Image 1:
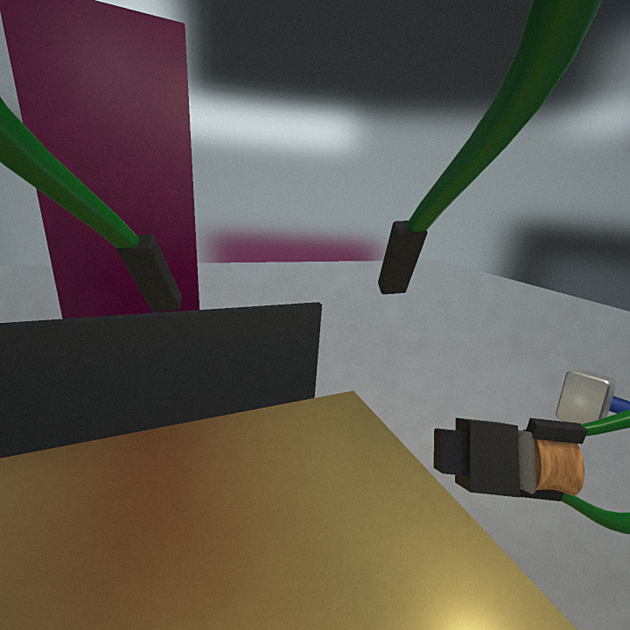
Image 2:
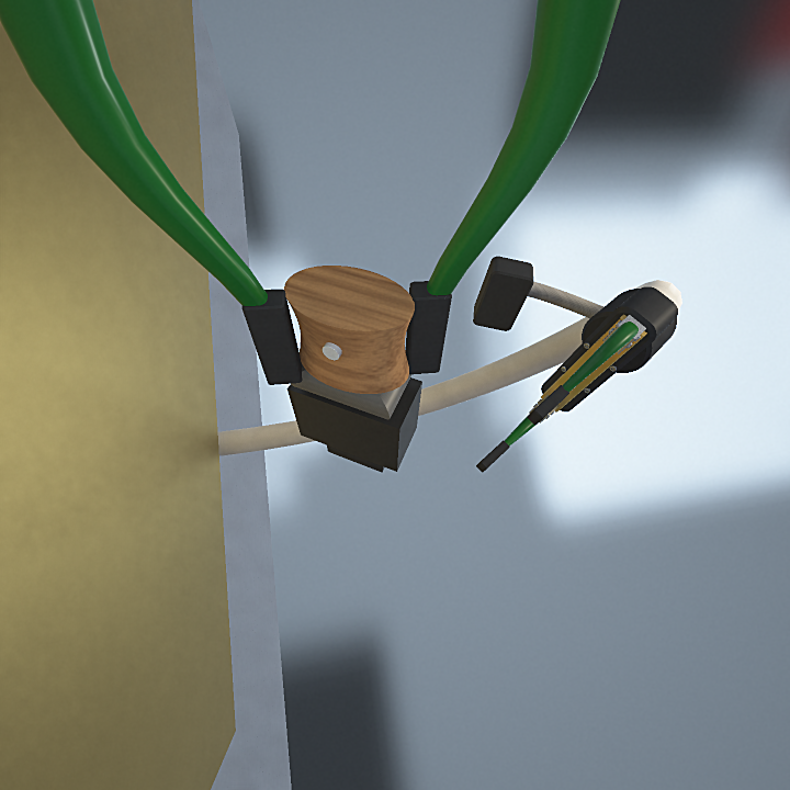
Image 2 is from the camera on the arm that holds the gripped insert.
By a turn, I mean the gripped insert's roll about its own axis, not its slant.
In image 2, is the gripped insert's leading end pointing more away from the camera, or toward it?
away
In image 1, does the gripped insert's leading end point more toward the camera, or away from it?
toward
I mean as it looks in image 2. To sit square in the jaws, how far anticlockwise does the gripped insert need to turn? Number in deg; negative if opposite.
+28.9
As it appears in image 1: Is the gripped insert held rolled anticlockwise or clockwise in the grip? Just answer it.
anticlockwise
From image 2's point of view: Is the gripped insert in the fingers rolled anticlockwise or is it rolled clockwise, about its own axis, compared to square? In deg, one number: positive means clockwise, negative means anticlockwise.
+28.9
